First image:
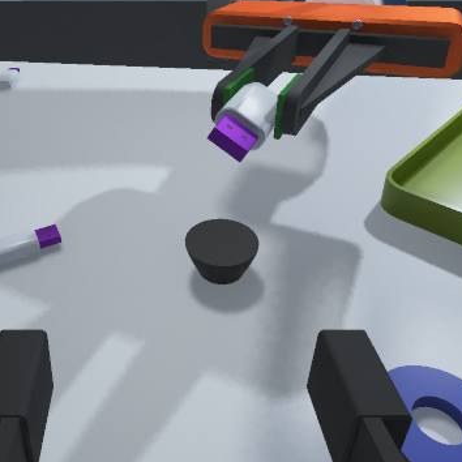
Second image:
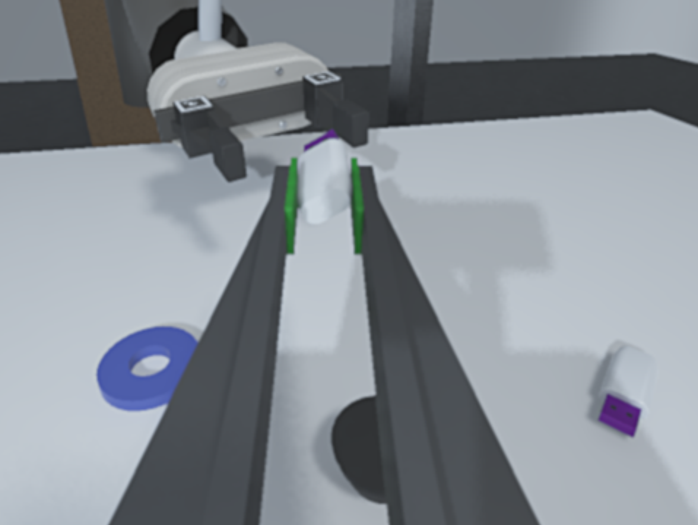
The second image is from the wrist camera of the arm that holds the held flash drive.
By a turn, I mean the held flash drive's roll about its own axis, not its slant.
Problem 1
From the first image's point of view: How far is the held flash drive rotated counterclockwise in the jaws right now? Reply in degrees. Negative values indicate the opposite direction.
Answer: -30
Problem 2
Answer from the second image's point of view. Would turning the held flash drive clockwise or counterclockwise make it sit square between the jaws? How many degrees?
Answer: Clockwise, 30 deg
